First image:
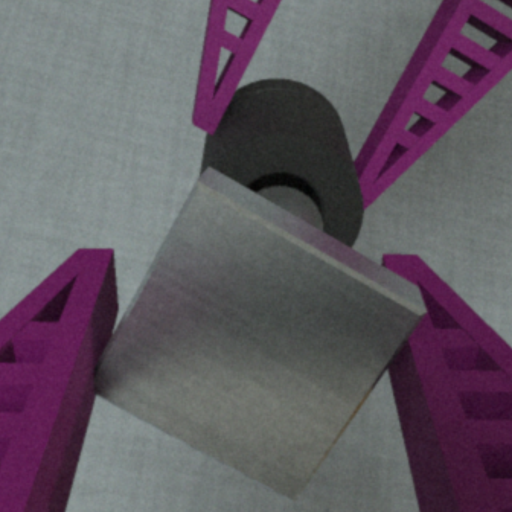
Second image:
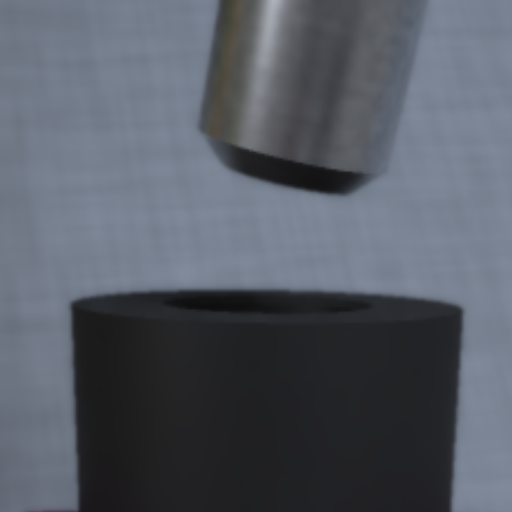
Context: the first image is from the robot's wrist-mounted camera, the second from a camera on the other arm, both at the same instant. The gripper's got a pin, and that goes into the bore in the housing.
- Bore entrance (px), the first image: (279, 214)
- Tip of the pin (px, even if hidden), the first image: (280, 226)
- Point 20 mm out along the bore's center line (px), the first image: (282, 274)
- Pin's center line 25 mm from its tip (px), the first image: (268, 273)
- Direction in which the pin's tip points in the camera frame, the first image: [0.09, -0.30, 0.95]
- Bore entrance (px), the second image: (267, 303)
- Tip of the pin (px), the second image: (287, 176)
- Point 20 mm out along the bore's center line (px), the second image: (271, 13)
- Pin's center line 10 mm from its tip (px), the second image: (318, 25)
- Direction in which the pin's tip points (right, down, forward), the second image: [-0.21, 0.88, 0.43]
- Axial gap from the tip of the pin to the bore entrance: 9.1 mm
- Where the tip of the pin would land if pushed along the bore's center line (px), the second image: (285, 306)
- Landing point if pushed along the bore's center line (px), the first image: (278, 201)
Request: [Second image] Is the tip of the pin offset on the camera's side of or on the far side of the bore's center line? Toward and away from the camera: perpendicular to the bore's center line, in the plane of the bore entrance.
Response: Camera's side
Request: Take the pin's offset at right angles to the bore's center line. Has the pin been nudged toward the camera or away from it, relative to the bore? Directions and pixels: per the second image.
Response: Toward it
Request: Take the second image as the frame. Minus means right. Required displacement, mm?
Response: 1.3 mm
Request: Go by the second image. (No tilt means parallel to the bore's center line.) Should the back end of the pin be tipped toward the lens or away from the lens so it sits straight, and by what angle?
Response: Away from the lens, 9.4°
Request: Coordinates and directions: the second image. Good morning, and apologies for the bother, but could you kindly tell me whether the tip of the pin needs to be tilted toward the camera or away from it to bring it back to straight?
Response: Toward
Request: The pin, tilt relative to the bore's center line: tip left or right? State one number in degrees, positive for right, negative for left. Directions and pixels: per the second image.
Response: -11.2
